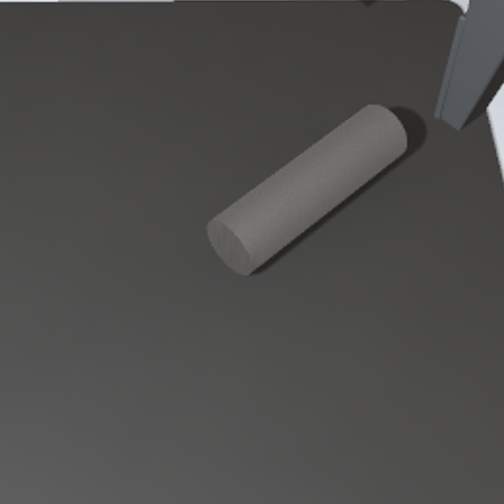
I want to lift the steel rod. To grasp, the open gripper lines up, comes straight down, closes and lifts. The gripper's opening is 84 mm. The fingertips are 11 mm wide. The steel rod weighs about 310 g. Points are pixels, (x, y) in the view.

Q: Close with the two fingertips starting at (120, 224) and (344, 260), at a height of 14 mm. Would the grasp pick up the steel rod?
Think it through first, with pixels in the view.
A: Way in: clear.
The fingers overlap it by 10 mm from their tips.
They meet a corner or a slope.
That's too steep for friction to hold.
Answer: No.
